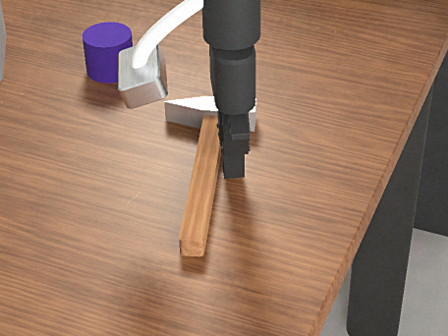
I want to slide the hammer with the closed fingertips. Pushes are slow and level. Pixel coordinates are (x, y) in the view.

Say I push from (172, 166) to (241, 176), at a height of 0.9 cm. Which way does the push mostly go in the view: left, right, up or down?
right

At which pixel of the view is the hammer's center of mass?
(217, 120)

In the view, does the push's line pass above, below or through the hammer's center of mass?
Below it

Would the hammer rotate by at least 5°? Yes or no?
Yes
